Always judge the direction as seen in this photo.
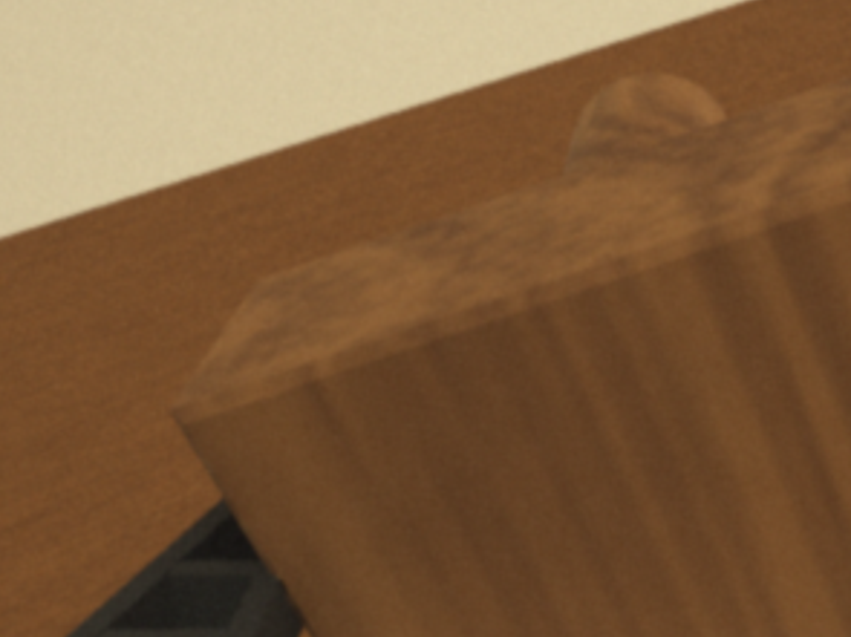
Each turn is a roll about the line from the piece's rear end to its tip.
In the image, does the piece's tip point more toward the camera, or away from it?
away

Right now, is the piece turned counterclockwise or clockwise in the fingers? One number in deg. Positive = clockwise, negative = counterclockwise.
-21

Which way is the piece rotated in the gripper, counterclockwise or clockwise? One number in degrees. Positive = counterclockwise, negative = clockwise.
21
